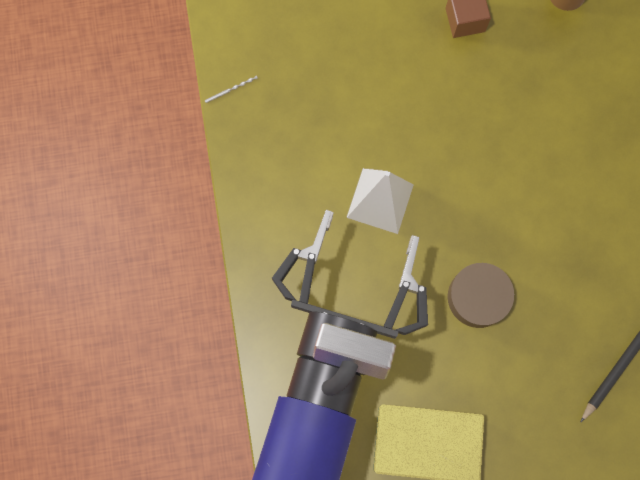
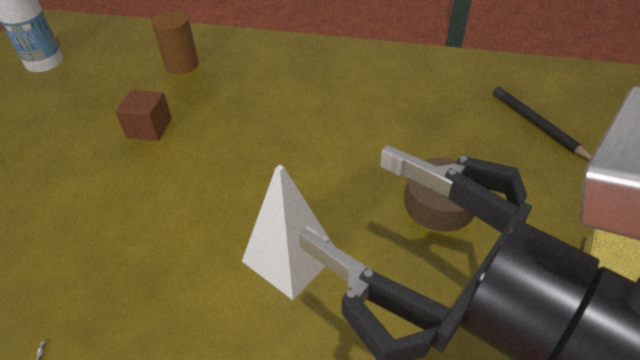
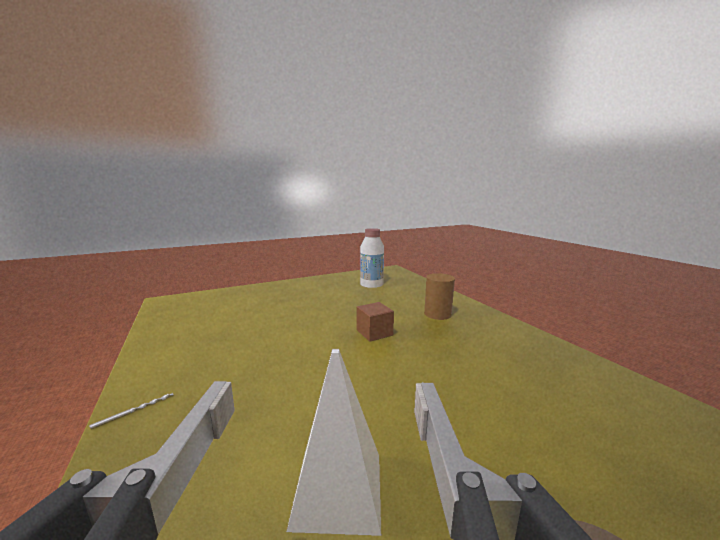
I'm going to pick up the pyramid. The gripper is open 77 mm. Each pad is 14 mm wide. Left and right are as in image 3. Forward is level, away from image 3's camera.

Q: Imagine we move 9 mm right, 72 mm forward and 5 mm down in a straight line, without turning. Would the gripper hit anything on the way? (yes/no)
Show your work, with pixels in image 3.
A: Path of the gripper's tip: [324, 396] to [351, 328]
Height above the table: 121 mm to 116 mm
Nothing is in the way.
Answer: no
